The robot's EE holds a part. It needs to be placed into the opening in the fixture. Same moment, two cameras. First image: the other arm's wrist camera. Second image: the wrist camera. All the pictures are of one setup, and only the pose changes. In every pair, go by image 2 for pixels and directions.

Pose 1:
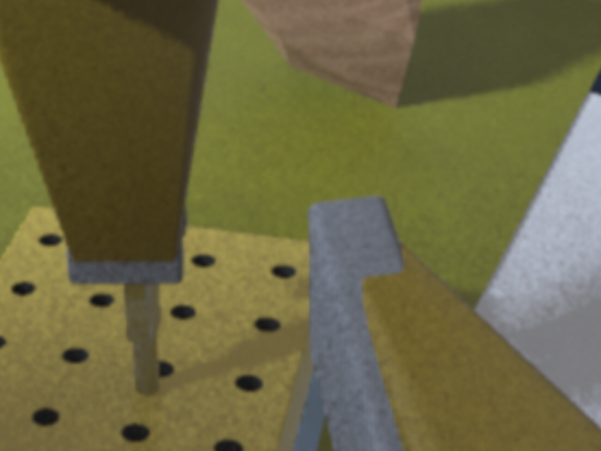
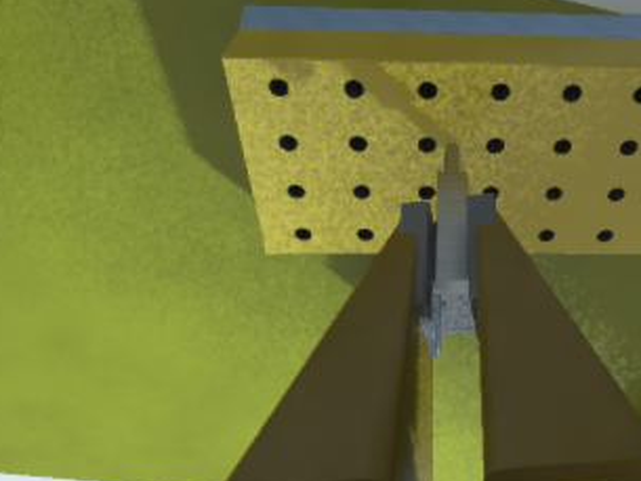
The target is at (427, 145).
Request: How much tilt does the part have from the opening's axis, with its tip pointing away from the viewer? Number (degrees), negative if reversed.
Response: -3
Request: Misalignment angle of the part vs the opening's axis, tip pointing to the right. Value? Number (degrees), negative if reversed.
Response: 2
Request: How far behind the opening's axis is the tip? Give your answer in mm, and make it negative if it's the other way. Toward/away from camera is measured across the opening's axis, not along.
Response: 1
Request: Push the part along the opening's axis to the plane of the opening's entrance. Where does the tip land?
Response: (452, 147)

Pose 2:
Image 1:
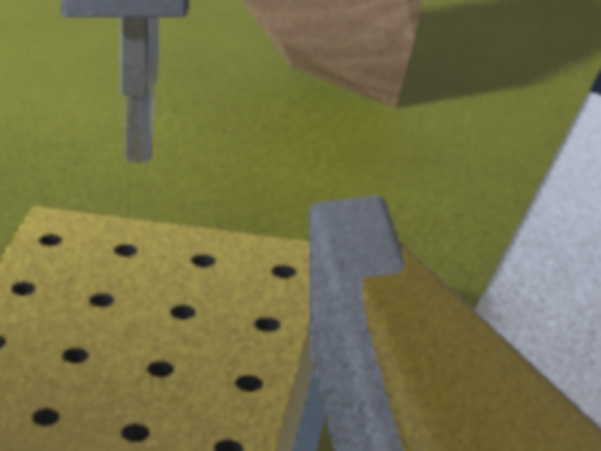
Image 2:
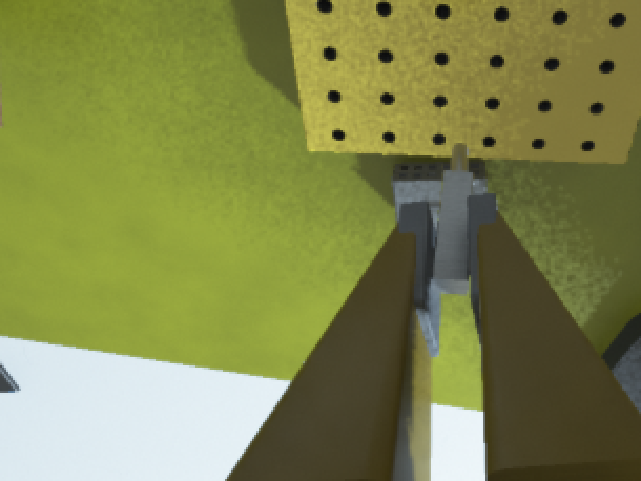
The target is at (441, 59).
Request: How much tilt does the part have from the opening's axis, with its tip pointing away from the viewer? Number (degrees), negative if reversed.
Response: 0
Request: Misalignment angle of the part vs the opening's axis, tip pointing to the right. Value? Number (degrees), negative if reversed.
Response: 2
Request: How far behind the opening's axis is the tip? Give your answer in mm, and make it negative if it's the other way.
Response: 2
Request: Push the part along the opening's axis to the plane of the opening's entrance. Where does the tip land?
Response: (461, 65)

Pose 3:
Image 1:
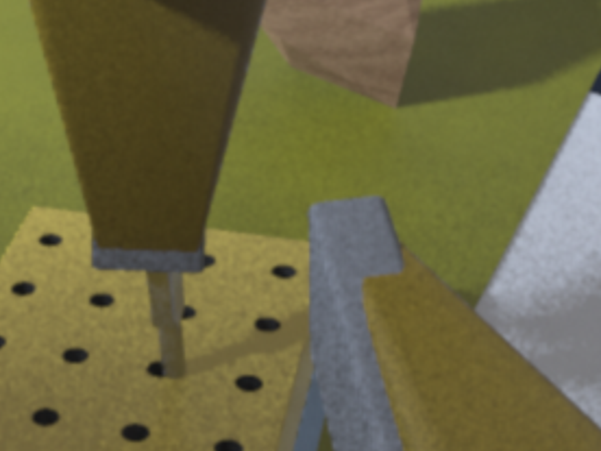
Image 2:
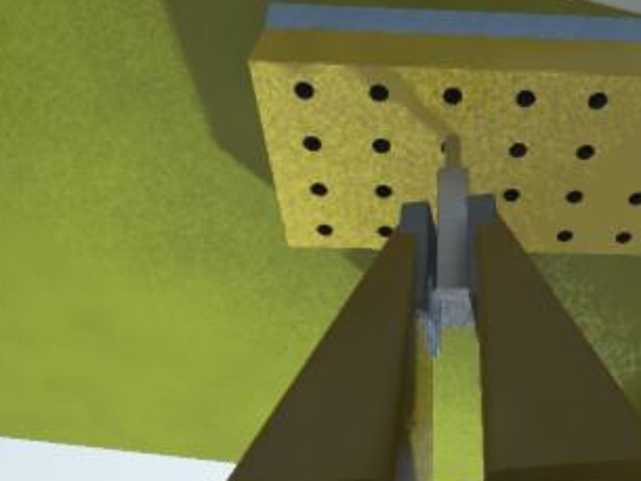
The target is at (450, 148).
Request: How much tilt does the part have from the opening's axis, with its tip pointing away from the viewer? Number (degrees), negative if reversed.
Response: -5
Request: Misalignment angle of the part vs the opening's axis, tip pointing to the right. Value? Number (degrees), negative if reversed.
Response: 0
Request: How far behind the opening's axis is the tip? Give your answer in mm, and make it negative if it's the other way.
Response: -3
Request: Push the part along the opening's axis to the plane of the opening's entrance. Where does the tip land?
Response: (453, 139)

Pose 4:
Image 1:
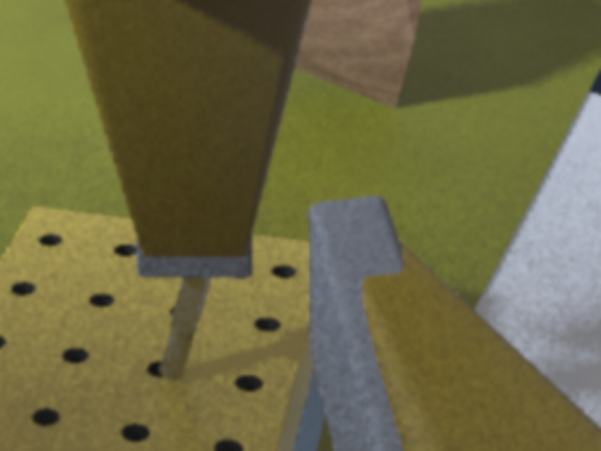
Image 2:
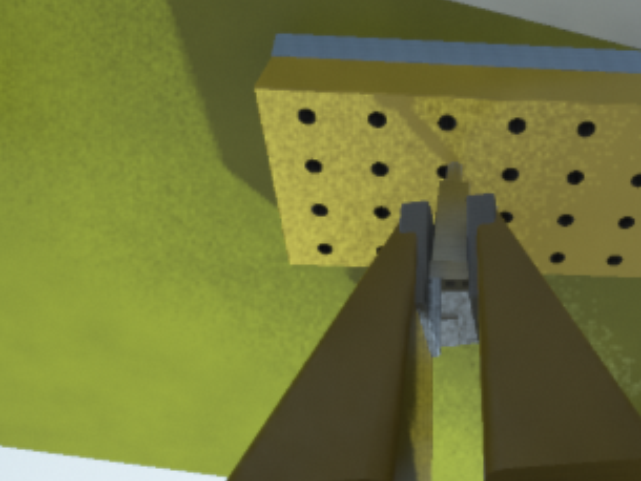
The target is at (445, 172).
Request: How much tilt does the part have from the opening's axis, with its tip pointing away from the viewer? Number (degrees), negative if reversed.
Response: 12
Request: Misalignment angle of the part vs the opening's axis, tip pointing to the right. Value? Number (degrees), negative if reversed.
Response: 1
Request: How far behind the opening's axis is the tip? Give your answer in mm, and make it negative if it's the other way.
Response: -3
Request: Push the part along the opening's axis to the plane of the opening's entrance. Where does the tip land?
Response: (455, 164)
